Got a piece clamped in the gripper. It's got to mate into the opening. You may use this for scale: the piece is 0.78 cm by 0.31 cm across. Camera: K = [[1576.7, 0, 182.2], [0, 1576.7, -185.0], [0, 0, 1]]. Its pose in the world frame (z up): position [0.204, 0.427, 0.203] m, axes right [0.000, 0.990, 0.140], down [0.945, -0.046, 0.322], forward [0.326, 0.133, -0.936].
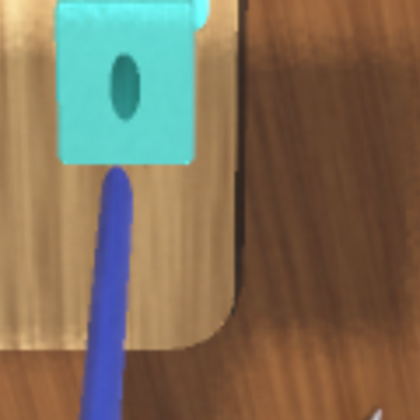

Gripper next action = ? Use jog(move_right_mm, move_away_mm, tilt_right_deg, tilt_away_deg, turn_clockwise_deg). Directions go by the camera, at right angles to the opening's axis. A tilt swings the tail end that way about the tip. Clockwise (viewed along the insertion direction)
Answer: jog(0.0, 0.1, 0, 0, 0)
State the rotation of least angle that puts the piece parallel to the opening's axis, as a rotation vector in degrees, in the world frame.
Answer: [0, 0, 0]
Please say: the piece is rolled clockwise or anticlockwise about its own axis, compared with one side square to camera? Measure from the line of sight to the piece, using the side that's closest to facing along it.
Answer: Anticlockwise
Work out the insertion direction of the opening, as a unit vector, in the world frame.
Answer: [0.00, 0.14, -0.99]
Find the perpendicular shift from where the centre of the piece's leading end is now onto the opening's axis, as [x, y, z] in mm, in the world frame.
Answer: [0.1, 0.0, 0.0]
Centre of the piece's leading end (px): (116, 202)
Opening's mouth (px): (125, 87)
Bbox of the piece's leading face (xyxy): [100, 167, 133, 237]
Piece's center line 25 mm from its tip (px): (102, 381)
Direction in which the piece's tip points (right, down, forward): [0.00, -0.33, 0.95]
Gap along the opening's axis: 22 mm
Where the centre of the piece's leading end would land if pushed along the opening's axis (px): (125, 86)
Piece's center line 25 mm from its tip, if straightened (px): (103, 381)
